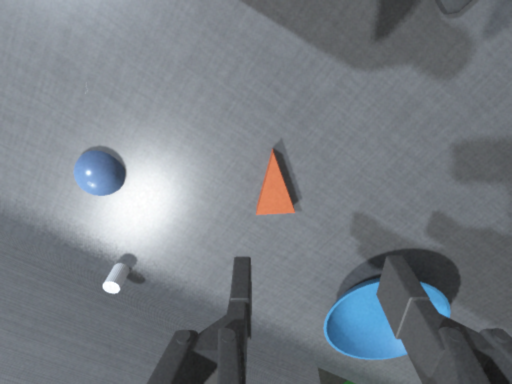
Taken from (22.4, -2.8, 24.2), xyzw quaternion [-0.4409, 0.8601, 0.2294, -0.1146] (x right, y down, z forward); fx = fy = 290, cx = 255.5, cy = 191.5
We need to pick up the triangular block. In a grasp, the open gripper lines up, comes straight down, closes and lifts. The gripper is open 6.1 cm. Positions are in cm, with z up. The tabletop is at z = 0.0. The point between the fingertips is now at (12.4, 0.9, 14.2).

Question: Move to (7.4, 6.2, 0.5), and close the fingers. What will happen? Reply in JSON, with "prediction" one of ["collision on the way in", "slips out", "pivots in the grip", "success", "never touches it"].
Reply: {"prediction": "never touches it"}
